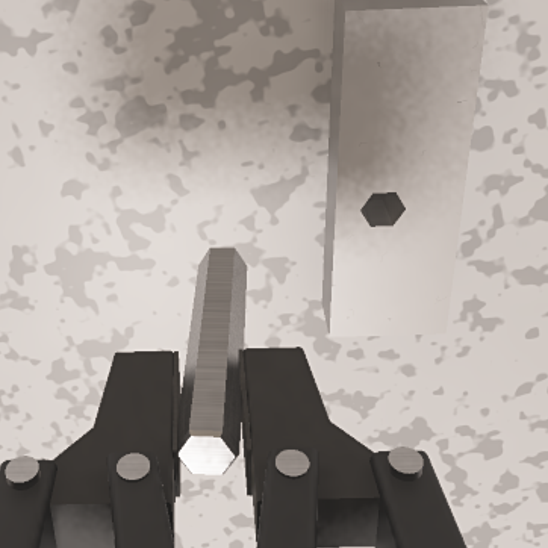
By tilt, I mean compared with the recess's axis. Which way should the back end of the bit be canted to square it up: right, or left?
It should be canted right.
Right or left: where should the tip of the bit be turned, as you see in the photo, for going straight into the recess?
left
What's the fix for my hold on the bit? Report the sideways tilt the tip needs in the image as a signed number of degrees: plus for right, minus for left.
-4°
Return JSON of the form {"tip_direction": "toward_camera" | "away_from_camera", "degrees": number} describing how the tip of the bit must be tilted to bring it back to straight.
{"tip_direction": "toward_camera", "degrees": 4}
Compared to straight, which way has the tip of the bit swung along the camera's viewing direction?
Away from the camera
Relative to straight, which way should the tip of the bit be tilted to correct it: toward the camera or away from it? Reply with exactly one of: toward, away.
toward
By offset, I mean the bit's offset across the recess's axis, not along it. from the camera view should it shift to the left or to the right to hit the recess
to the right
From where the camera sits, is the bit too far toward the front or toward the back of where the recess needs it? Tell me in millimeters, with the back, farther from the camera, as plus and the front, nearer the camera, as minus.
-12 mm
